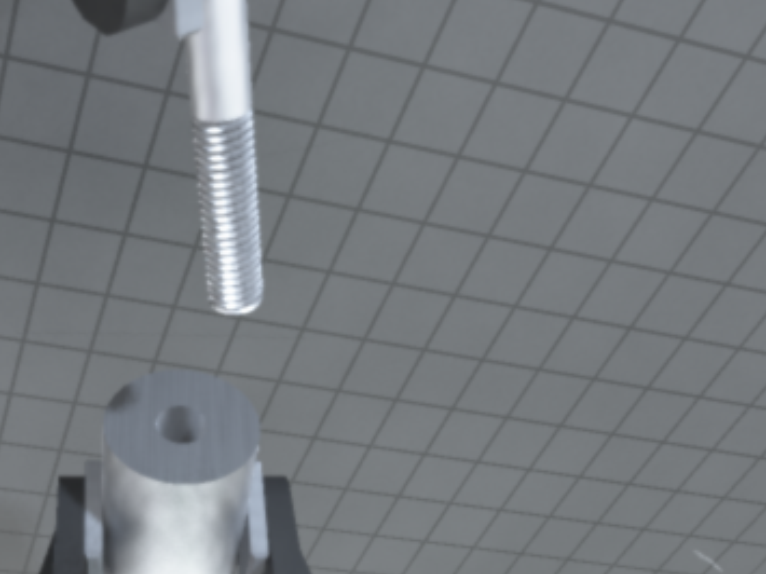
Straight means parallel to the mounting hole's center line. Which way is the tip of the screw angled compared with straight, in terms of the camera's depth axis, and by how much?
Toward the camera, 5°
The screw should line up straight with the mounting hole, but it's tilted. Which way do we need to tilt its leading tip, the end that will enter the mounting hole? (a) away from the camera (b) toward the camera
a
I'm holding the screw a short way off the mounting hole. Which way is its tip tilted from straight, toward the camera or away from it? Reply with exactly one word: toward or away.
toward
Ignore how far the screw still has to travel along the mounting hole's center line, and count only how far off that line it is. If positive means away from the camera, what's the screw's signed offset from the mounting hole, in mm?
-6.4 mm
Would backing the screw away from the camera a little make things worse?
No
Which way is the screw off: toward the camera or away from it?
Toward the camera, 6.4 mm.
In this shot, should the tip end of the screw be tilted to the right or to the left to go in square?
It should be tilted to the left.
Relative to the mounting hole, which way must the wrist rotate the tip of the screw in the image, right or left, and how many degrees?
Left, 10 degrees
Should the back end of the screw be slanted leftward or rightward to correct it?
It should be slanted rightward.
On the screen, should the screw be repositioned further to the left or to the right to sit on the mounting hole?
It should be repositioned further to the left.
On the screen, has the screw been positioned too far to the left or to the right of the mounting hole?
It has been positioned too far to the right.
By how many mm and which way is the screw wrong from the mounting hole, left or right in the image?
4.1 mm right
